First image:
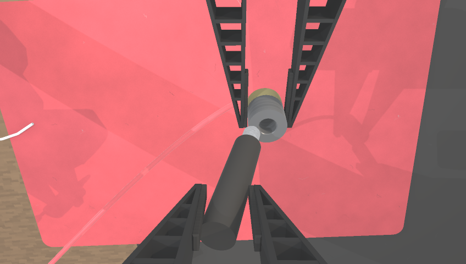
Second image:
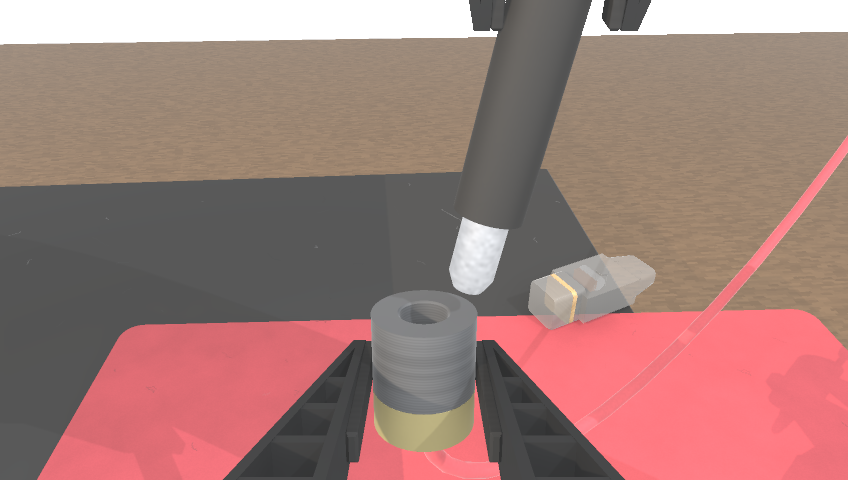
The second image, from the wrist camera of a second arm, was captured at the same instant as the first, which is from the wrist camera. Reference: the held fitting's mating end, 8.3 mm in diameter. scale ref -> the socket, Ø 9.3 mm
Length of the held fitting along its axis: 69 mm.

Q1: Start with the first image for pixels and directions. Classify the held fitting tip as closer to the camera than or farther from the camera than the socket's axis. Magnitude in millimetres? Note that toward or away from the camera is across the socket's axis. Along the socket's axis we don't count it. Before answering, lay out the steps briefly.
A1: The first image: tip at (252, 130), socket at (267, 126)
The second image: tip at (467, 286), socket at (424, 311)
Let g be the gap along the axis, d the offset away from the first image's camera, and s the offset to the right in the first image
s ≈ -7.8 mm
In the first image it looks 0.9 mm out along the axis: 0.55 g + 0.83 d + 0.03 s = 0.9
In the second image it looks 4.6 mm out along the axis: 0.9 g + 0.44 d - 0.06 s = 4.6
Solving: g = 5.8 mm, d = -2.5 mm
Answer: Closer, 2.5 mm
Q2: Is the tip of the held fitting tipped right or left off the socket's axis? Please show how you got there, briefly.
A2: Tip at (252, 130)
50 mm back along its center line: (230, 196)
If it were straight, that would be at (259, 206)
The difference has a component of 27.3 px left
At about 2.7 px/mm, that's 27.3 / 2.7 = 10.1 mm
Its tail end leans asin(10.1 / 50) = 12° that way, so its tip points right
Answer: Right
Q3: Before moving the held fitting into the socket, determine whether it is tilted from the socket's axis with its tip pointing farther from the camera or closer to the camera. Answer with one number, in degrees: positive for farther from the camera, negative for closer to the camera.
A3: 6
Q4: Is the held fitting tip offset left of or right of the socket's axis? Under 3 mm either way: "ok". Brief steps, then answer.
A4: Tip at (252, 130), socket at (267, 126)
Gap along the axis ≈ 5.7 mm
Pushed straight in, it lands at (252, 124)
Its miss has a component of 15.2 px left
Scale that way ≈ 1.96 px/mm
Offset = 15.2 / 1.96 = 7.8 mm
Answer: Left
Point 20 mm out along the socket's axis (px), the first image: (271, 150)
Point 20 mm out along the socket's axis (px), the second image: (424, 210)
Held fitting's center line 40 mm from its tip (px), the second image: (529, 67)
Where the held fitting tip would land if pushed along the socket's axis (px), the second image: (466, 315)
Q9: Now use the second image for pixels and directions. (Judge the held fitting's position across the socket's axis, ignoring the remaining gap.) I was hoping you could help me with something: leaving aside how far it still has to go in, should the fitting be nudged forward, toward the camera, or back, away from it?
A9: back
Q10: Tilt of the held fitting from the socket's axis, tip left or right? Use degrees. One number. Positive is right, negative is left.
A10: -13
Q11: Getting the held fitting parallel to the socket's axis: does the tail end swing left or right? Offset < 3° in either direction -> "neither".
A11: Left
